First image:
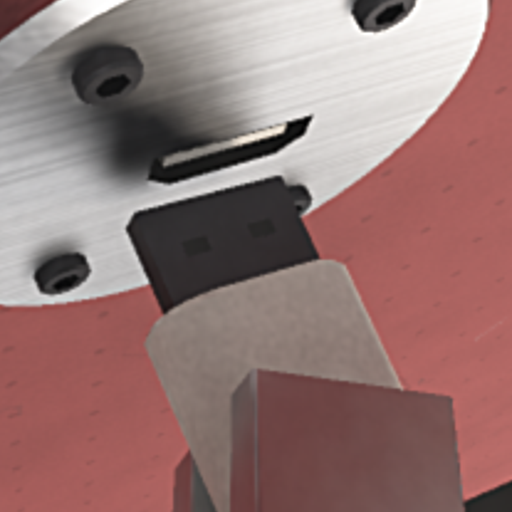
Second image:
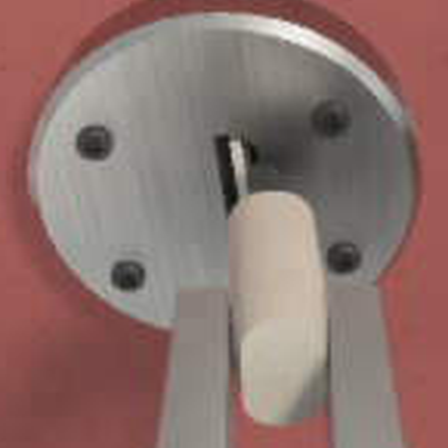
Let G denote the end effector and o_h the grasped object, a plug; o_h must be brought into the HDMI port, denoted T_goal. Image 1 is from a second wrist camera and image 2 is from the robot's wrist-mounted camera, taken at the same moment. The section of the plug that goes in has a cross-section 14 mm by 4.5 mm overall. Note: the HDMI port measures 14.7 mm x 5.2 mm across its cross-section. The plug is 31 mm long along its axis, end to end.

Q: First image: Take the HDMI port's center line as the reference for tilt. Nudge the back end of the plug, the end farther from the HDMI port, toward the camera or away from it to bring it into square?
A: Toward the camera
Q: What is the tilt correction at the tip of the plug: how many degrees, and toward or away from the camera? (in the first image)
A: 4° away from the camera
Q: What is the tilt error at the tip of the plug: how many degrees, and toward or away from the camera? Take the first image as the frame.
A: 4° toward the camera
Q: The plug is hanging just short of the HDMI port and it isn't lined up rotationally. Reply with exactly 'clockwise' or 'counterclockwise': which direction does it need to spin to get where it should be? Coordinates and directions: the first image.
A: counterclockwise
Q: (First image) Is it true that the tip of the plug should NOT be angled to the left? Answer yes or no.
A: no
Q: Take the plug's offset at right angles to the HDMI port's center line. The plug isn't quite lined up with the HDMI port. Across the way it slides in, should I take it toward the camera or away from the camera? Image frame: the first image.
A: toward
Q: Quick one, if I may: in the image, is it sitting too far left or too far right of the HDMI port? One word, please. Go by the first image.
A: left
